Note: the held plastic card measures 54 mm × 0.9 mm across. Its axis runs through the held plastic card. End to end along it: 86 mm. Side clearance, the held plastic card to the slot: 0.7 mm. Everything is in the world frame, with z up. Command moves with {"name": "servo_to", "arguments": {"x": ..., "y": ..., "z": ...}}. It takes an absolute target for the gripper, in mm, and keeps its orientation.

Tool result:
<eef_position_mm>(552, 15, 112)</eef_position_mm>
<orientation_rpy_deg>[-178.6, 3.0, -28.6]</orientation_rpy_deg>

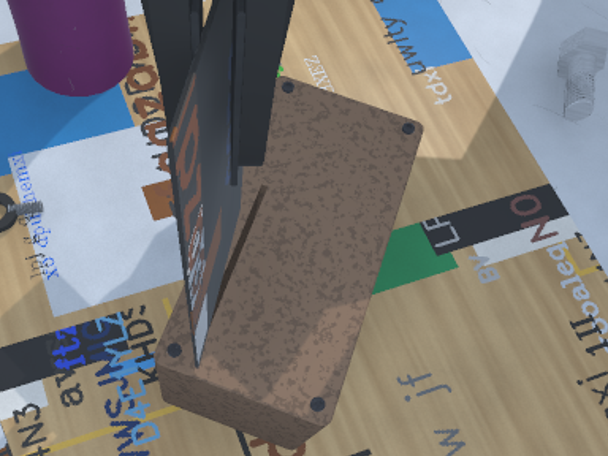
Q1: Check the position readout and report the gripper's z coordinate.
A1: 112 mm
